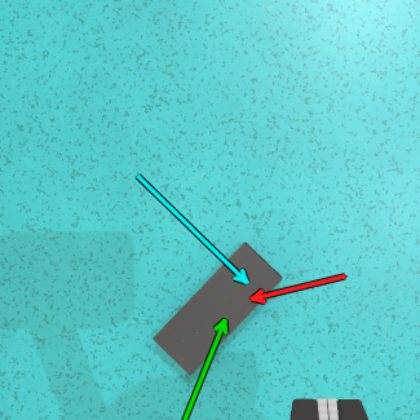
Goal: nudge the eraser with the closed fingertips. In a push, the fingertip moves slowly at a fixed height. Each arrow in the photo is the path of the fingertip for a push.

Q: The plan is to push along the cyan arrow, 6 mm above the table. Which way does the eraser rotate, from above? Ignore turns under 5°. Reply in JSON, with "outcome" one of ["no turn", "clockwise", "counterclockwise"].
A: {"outcome": "clockwise"}
